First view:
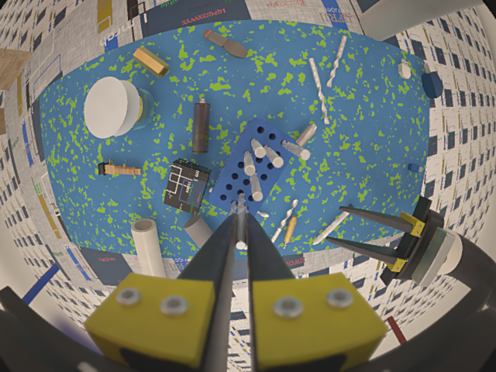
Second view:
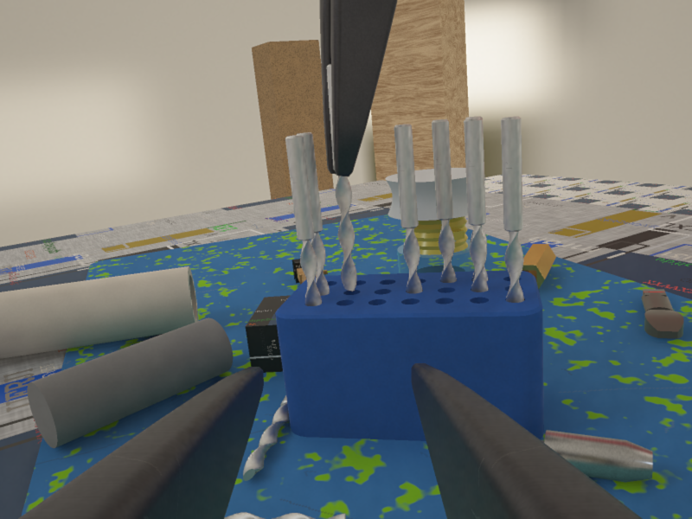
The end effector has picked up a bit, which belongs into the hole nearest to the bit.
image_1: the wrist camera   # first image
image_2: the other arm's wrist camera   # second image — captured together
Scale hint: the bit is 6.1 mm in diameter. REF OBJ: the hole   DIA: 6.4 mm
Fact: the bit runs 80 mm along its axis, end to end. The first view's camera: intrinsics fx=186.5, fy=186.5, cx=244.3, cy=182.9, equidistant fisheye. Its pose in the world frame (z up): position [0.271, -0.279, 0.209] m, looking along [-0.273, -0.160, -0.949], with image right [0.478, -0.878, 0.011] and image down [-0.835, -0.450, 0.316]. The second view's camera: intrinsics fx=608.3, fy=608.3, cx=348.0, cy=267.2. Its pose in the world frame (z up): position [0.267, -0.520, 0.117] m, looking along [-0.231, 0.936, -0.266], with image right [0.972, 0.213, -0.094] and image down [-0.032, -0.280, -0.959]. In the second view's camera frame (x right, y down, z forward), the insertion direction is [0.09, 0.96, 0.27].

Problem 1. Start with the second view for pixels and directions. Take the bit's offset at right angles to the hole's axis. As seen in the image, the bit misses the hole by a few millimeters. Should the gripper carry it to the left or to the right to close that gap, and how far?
To the right, 1 mm
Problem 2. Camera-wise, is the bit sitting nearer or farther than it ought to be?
nearer
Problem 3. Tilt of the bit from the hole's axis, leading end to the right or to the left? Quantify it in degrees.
1.9° left
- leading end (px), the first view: (241, 194)
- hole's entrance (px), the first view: (240, 192)
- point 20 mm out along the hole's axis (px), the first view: (239, 201)
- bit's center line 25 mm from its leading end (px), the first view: (241, 205)
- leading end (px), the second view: (349, 288)
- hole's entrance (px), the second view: (351, 292)
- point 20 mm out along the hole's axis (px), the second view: (346, 240)
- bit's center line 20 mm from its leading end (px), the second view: (346, 236)
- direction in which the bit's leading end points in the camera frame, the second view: [0.06, 0.97, 0.25]
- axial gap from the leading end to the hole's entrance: 2 mm
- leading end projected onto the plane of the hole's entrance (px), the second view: (350, 293)
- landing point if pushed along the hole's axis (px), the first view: (241, 193)
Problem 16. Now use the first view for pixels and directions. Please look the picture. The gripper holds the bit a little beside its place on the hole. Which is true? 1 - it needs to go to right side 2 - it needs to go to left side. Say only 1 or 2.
2
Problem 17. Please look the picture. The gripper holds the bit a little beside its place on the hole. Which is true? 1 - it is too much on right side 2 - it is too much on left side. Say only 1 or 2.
1
